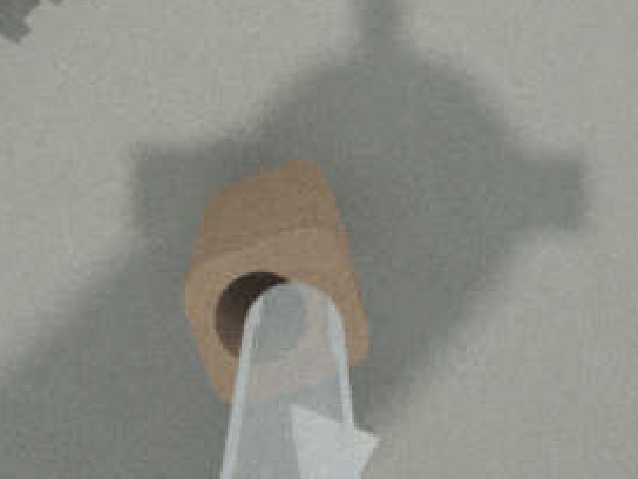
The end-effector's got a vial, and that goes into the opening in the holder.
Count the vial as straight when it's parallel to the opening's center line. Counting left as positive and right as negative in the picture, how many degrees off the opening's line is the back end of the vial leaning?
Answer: 2°
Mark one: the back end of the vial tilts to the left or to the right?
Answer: left
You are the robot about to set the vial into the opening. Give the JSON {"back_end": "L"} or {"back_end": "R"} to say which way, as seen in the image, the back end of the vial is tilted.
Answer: {"back_end": "L"}
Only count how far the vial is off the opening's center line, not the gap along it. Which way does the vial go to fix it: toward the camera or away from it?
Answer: Away from the camera, 7 mm.
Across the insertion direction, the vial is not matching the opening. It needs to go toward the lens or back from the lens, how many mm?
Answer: Back from the lens, 7 mm.
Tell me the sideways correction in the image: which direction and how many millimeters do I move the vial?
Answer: Left, 8 mm
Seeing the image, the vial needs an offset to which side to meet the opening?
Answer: The left
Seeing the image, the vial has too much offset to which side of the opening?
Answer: The right
